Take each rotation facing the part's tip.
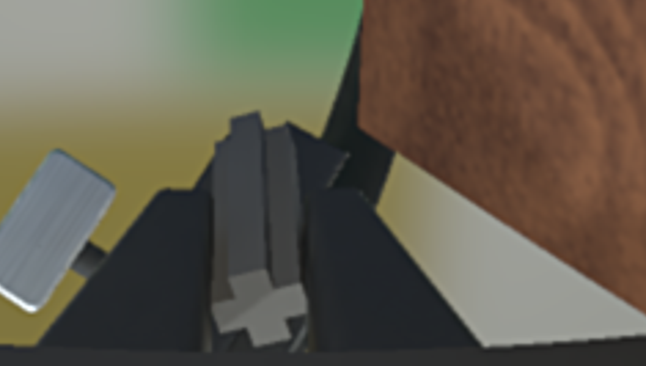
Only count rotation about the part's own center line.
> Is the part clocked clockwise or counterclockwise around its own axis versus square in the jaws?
Clockwise
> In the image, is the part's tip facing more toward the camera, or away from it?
Away
